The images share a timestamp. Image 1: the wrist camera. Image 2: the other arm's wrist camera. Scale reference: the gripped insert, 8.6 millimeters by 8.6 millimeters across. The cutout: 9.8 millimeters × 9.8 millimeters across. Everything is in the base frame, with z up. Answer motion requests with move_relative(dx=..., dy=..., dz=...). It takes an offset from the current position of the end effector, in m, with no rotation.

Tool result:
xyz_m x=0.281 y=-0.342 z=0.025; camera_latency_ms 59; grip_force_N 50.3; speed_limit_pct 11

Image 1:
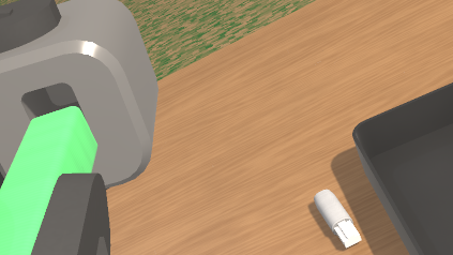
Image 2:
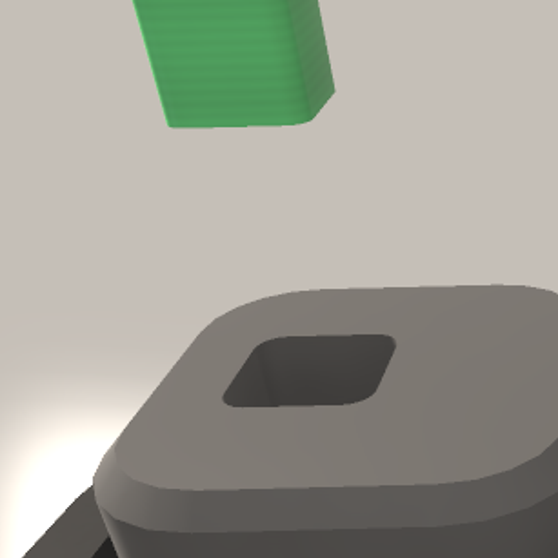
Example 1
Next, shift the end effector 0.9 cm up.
move_relative(dx=0.000, dy=0.000, dz=0.009)
